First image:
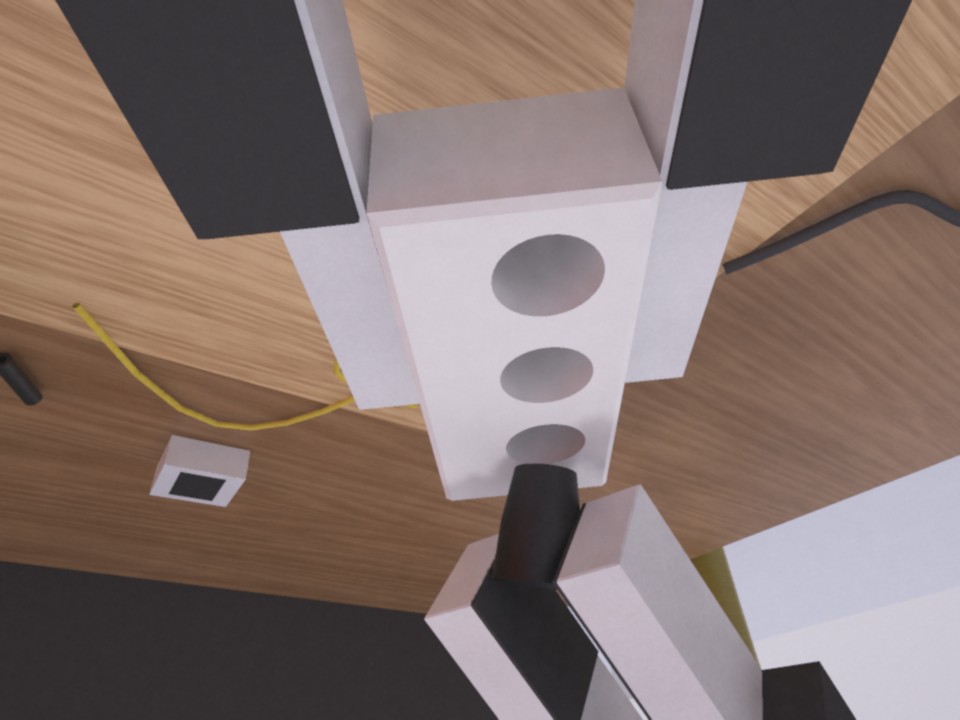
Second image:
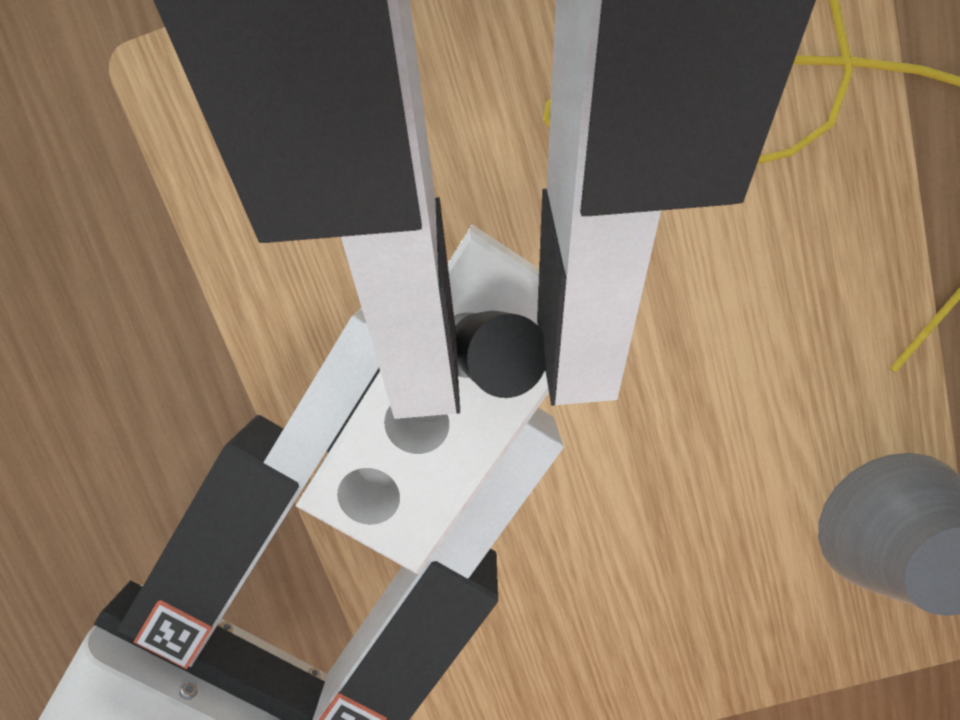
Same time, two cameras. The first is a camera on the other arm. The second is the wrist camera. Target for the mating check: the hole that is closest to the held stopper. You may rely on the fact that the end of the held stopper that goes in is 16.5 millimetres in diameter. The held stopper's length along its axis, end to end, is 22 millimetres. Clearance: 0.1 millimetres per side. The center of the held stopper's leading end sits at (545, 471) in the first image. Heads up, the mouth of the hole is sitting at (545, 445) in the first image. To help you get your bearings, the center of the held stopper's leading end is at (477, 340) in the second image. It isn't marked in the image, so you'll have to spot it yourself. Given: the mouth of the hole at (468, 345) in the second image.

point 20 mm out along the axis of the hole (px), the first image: (559, 537)
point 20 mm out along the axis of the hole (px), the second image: (465, 368)
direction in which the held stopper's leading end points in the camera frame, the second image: [-0.29, -0.18, 0.94]
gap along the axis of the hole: 4.3 mm
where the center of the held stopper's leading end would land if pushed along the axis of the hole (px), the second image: (477, 336)
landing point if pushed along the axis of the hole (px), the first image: (542, 453)
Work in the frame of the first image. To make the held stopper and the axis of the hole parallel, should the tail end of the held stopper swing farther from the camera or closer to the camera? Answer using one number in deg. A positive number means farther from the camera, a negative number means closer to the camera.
-13
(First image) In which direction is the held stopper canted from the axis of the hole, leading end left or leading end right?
right
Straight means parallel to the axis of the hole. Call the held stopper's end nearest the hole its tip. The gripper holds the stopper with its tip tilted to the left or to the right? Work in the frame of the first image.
The tip is tilted to the right.
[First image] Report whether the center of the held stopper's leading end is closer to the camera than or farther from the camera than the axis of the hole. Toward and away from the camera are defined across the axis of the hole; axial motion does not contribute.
farther
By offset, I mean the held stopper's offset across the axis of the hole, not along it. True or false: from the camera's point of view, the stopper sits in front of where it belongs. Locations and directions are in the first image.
False
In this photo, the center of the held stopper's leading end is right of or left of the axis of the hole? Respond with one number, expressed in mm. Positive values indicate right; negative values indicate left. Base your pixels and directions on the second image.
2.3
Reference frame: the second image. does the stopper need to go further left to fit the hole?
yes
